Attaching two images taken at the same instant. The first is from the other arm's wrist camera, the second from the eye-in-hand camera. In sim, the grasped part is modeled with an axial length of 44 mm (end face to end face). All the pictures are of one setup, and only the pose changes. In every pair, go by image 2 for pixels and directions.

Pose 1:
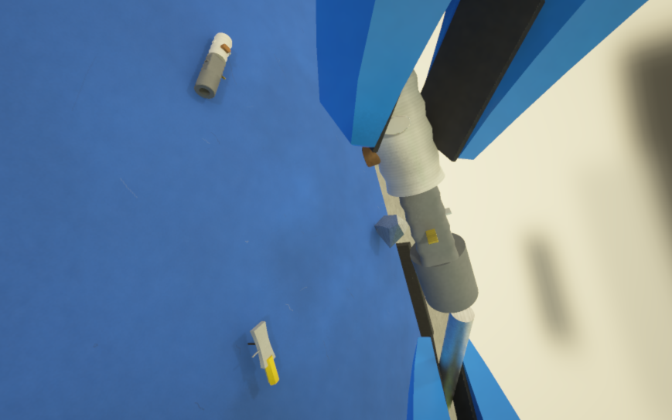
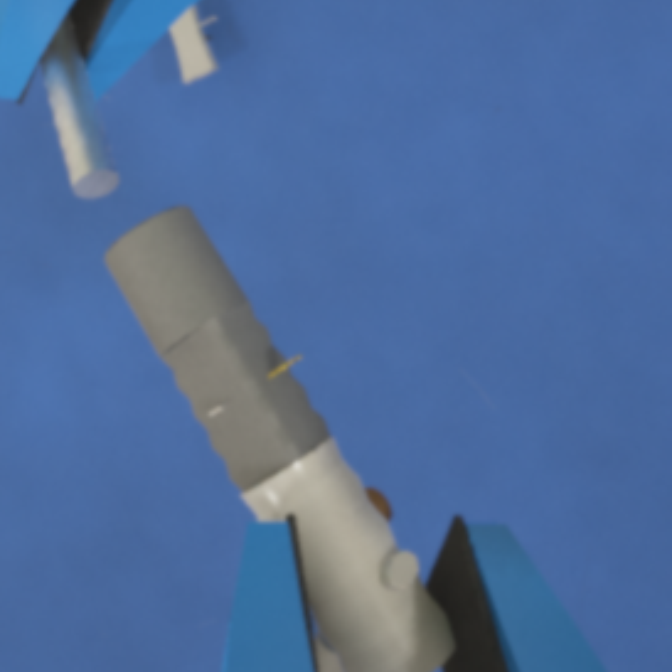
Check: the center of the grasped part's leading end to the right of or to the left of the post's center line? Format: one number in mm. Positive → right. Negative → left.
4
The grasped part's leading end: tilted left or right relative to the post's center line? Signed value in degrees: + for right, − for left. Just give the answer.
-14
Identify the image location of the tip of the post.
(96, 184)

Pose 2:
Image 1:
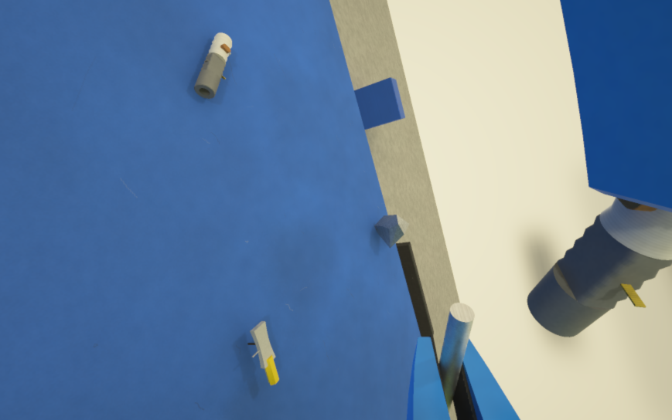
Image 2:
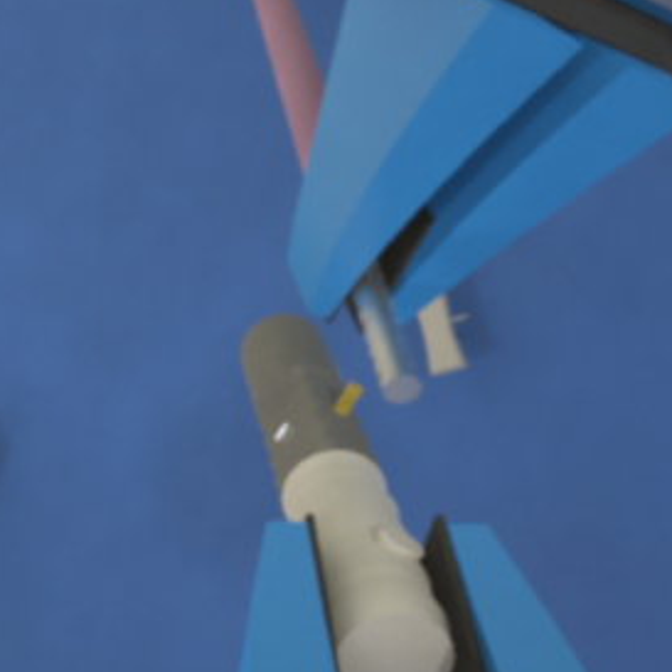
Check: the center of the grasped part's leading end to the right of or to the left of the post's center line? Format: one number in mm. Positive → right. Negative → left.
-13
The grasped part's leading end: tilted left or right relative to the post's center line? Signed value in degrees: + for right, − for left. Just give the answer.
-6
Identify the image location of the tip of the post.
(402, 389)

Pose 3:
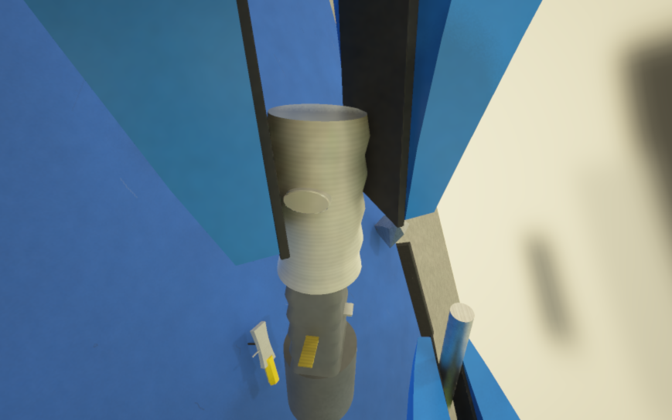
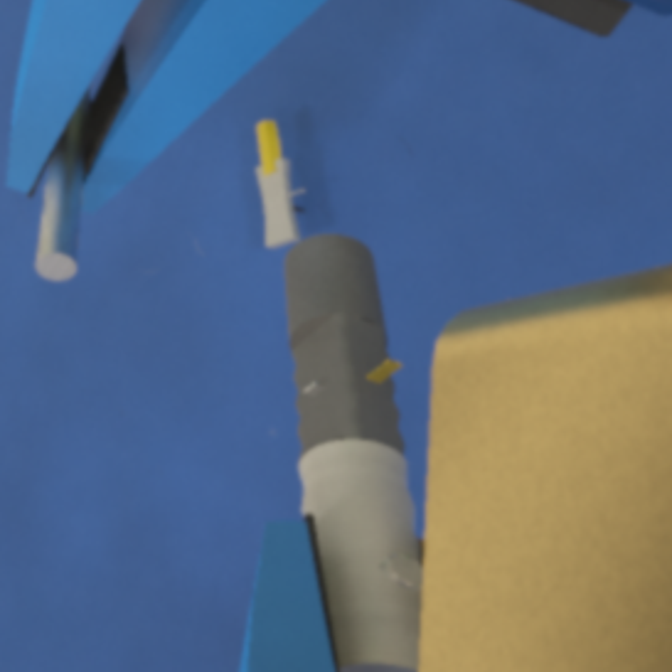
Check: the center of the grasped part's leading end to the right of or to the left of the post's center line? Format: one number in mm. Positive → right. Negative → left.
33
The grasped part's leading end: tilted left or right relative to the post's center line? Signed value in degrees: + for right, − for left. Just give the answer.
3
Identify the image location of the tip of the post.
(56, 267)
